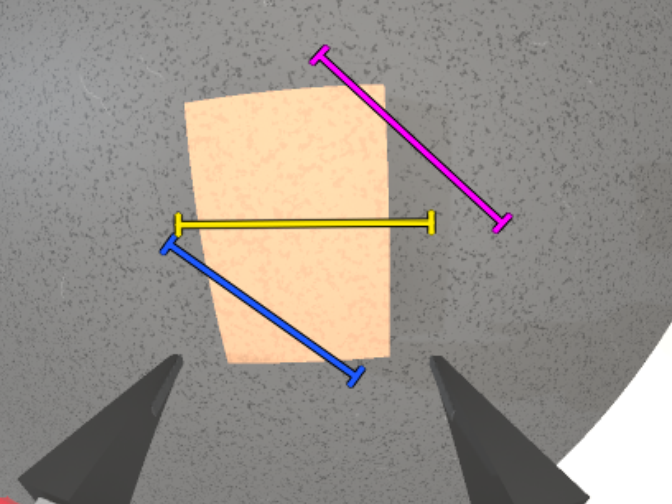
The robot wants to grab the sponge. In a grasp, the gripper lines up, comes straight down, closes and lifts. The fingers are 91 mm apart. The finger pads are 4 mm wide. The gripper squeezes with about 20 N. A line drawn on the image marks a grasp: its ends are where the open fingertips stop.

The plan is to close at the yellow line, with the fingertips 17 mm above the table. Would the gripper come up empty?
No
